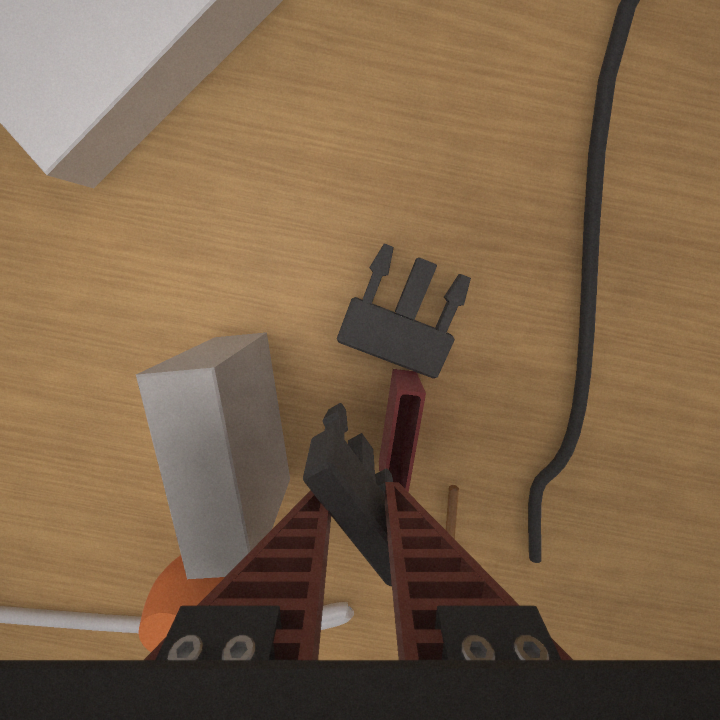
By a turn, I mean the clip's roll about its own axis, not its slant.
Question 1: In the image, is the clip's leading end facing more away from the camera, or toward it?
Away

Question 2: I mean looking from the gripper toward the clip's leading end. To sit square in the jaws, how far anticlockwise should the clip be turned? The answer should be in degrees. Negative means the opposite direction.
-32

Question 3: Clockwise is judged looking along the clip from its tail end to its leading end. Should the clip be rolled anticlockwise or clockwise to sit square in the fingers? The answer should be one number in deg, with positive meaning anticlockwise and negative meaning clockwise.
-32
